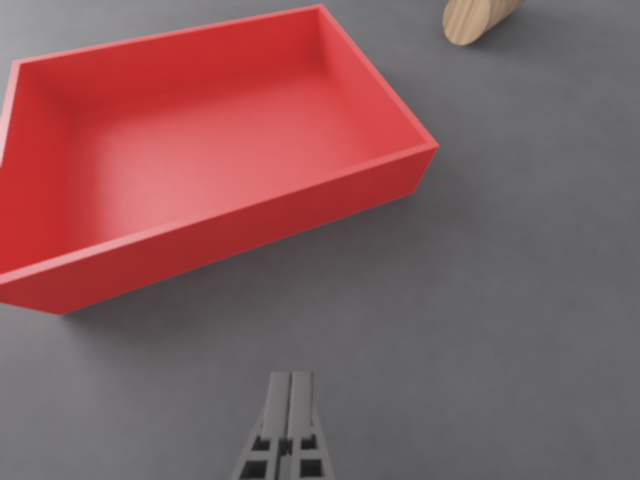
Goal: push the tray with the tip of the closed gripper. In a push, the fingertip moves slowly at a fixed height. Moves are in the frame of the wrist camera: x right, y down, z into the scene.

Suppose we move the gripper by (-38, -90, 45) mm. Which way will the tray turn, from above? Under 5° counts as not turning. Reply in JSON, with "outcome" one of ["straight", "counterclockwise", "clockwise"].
{"outcome": "straight"}

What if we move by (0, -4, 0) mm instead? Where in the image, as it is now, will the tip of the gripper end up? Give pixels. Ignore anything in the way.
(292, 368)
